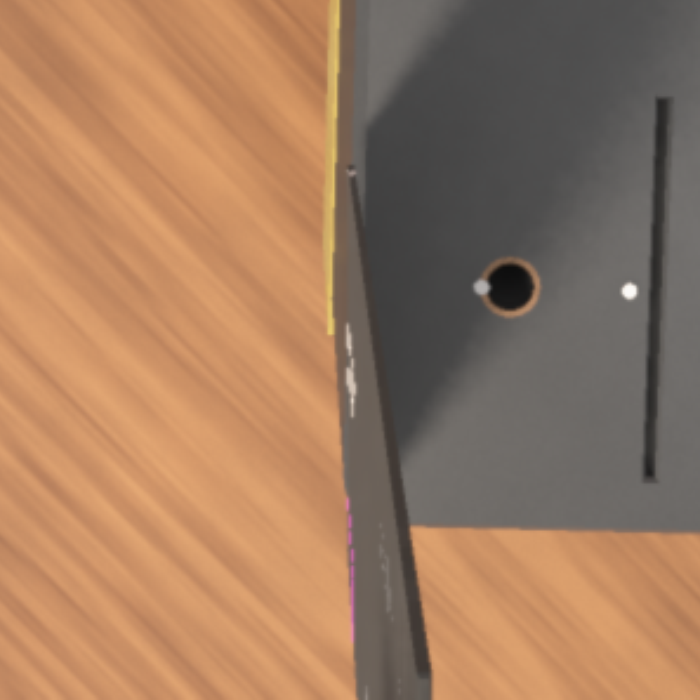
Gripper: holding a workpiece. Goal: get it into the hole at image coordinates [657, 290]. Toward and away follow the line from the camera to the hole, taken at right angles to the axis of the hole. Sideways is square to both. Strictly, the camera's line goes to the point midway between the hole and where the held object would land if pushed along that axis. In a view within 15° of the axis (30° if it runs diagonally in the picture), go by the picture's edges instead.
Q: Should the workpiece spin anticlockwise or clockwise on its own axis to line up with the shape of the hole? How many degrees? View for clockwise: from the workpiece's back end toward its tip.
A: clockwise, 1°

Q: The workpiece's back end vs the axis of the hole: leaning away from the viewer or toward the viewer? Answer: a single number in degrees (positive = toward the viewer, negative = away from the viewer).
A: 0
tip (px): x=350, y=357
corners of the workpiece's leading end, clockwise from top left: x=347, y=174, x=354, y=174, x=353, y=538, x=347, y=538
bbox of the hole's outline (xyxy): [645, 105, 669, 473]
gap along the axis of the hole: 4 mm
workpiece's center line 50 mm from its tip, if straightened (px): x=376, y=641
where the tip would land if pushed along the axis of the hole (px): x=349, y=342
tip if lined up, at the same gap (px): x=667, y=304
